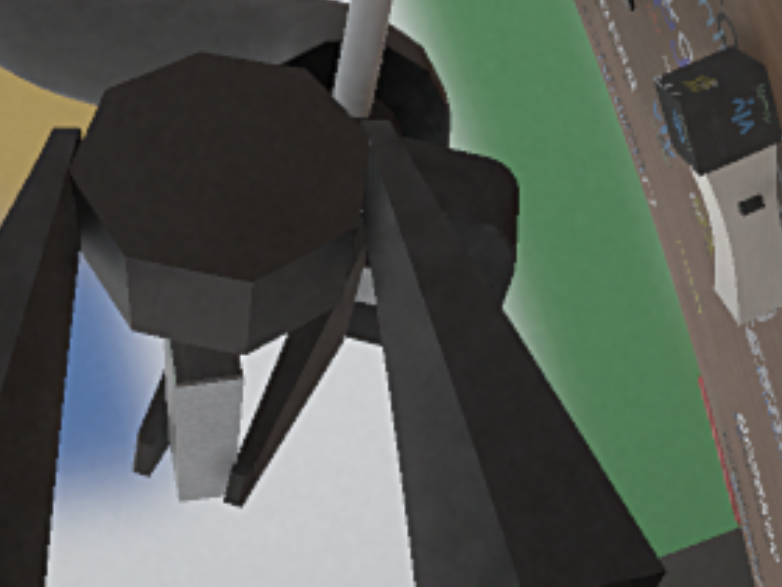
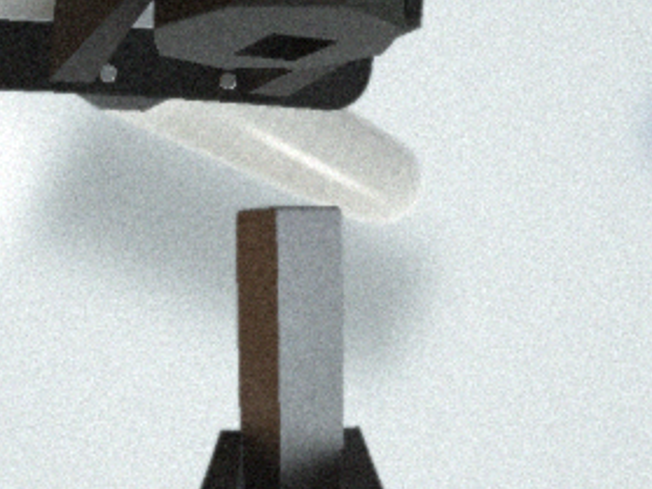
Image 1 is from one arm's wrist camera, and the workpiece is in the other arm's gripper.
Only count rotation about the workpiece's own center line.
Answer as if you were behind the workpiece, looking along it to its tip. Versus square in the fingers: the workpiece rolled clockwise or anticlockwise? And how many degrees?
29 degrees clockwise

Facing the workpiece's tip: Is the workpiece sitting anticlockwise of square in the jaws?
yes

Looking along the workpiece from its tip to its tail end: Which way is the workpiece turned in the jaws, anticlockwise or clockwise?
anticlockwise

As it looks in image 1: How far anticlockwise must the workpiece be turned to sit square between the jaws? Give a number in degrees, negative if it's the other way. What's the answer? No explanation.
-29
